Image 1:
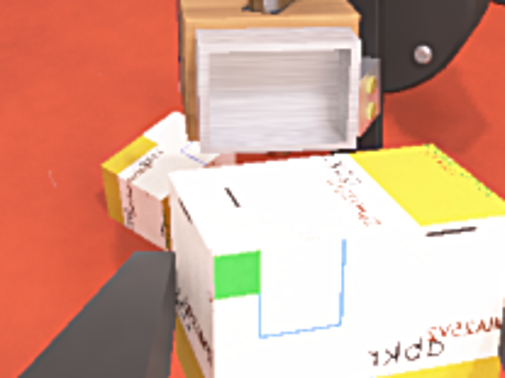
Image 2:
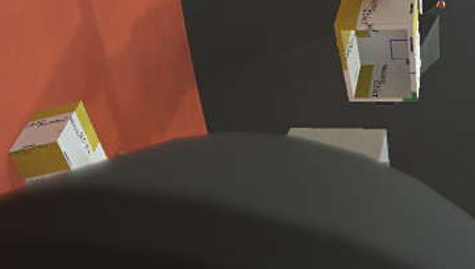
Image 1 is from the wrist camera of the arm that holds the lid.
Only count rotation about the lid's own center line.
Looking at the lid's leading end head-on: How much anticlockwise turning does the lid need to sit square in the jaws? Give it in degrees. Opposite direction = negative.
0
